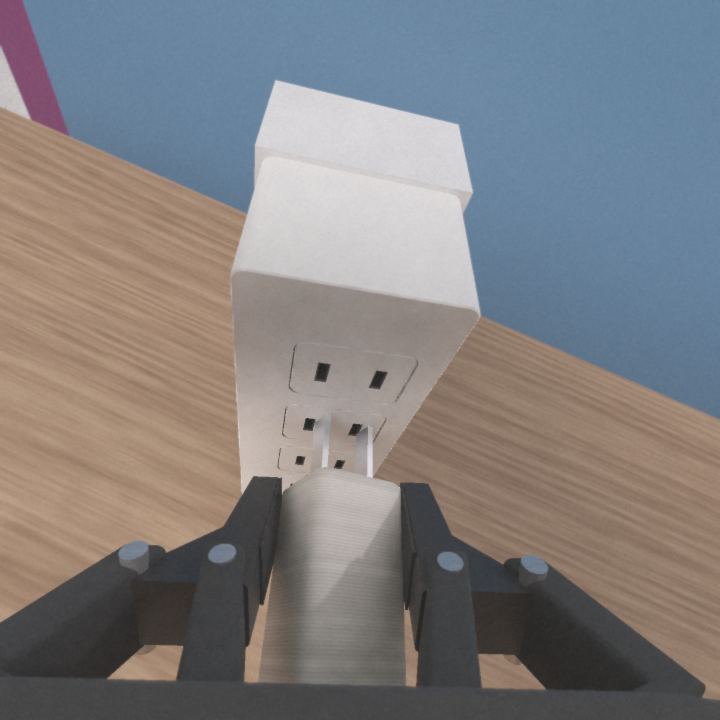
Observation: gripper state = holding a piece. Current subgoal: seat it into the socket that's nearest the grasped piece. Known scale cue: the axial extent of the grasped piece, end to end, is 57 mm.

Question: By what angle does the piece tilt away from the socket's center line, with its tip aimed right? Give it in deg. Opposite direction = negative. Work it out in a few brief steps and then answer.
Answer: Tip at (344, 423)
50 mm back along its center line: (332, 648)
If it were straight, that would be at (332, 648)
The difference has a component of 0.0 px left
At about 4.99 px/mm, that's 0.0 / 4.99 = 0.0 mm
Its rear end leans asin(0.0 / 50) = 0° that way
Answer: 0

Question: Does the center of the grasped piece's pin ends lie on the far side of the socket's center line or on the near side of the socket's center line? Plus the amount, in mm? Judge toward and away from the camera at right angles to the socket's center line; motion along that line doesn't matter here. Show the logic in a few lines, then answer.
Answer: Tip at (344, 423), socket at (332, 427)
Gap along the axis ≈ 0.1 mm
Pushed straight in, it lands at (344, 423)
Its miss has a component of 4.6 px to the near side
Scale that way ≈ 1.67 px/mm
Offset = 4.6 / 1.67 = 2.8 mm
Answer: Near side, 2.8 mm

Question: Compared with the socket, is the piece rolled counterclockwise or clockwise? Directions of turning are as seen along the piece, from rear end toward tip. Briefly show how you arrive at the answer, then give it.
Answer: Across its tip, its midline runs from (320, 416) to (366, 430)
Matched to the socket, that would run from (317, 420) to (369, 426)
So it's rolled about 20° clockwise
Answer: Clockwise

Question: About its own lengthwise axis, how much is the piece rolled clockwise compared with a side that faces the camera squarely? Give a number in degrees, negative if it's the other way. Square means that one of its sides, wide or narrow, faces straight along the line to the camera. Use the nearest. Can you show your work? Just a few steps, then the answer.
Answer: Across its tip, its midline runs from (320, 416) to (366, 430)
Square to the camera, that would run from (317, 422) to (370, 425)
So it's rolled about 28° clockwise
Answer: +28

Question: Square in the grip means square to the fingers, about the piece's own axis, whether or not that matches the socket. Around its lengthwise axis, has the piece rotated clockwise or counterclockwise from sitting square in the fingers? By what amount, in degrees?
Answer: Clockwise, 28 degrees
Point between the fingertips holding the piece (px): (340, 505)
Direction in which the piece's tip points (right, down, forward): [0.02, -0.82, 0.57]
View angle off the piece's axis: 63 degrees
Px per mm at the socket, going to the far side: 1.6
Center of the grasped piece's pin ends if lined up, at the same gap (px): (332, 427)
